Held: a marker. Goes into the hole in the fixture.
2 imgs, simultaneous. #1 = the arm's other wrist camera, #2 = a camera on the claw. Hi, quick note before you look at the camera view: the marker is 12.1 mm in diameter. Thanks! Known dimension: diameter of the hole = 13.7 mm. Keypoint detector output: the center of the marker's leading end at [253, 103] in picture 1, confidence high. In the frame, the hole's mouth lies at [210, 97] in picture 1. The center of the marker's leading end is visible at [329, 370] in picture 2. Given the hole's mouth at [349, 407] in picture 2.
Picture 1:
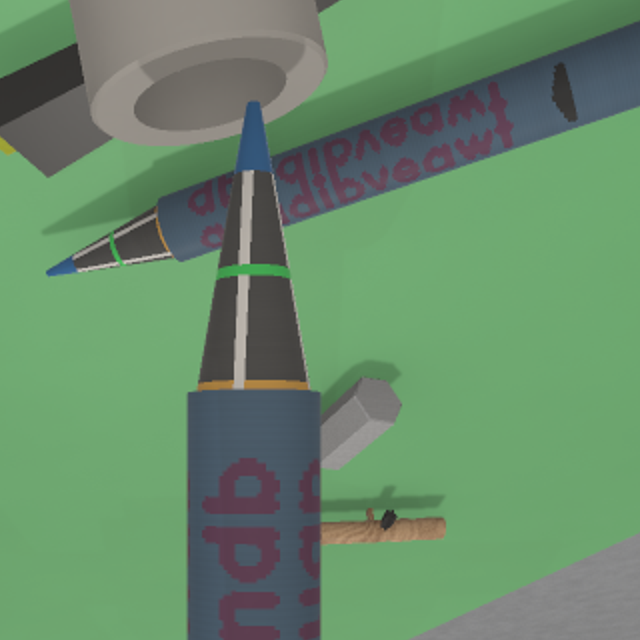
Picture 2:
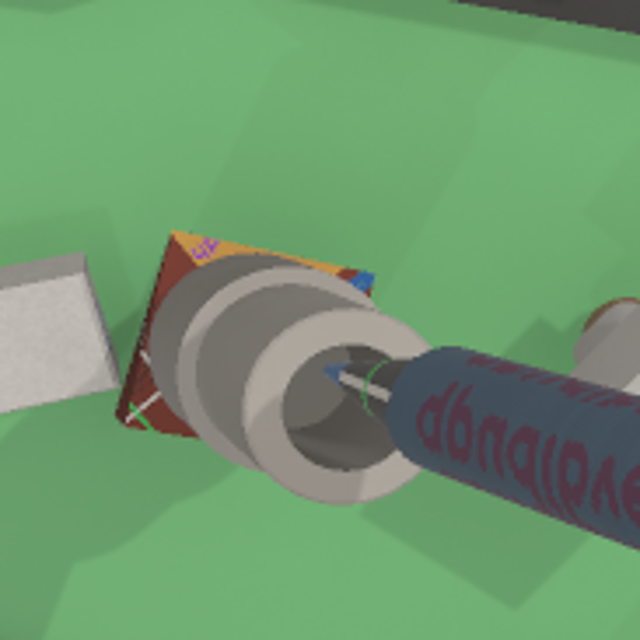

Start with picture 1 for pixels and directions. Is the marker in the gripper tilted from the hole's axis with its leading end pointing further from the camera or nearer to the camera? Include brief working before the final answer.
If it were straight, the marker would be seen about 68° from end-on
It's seen about 71° from end-on
Its back end leans 71 - 68 = 3° further from the camera, so its leading end points nearer to the camera
Answer: nearer
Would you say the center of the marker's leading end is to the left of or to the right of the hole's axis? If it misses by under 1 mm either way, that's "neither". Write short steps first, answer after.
Leading end at [253, 103], hole at [210, 97]
Gap along the axis ≈ 0.3 mm
Pushed straight in, it lands at [252, 100]
Its miss has a component of 41.3 px to the right
Scale that way ≈ 11.28 px/mm
Offset = 41.3 / 11.28 = 3.7 mm
Answer: right
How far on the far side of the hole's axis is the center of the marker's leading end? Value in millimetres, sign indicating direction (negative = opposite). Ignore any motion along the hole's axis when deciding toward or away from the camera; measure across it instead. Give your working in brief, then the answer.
Picture 1: leading end at [253, 103], hole at [210, 97]
Picture 2: leading end at [329, 370], hole at [349, 407]
Let g be the gap along the axis, d the offset away from picture 1's camera, and s the offset to the right in picture 1
s ≈ 3.7 mm
In picture 1 it looks 1.4 mm out along the axis: 0.92 g + 0.39 d - 0.01 s = 1.4
In picture 2 it looks -2.2 mm across the axis (down is positive): -0.98 d + 0.19 s = -2.2
Solving: g = 0.3 mm, d = 3.0 mm
Answer: 3.0
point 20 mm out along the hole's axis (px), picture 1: [254, 316]
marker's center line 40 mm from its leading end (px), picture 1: [253, 545]
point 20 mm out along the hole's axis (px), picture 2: [396, 437]
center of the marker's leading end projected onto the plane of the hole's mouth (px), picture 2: [328, 369]
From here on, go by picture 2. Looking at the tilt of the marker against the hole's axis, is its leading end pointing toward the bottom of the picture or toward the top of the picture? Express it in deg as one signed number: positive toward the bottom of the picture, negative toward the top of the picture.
-2
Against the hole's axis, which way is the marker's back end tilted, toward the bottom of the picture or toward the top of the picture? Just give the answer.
down
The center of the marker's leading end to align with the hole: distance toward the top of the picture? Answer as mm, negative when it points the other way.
-4.3
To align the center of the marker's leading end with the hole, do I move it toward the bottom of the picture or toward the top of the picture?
down
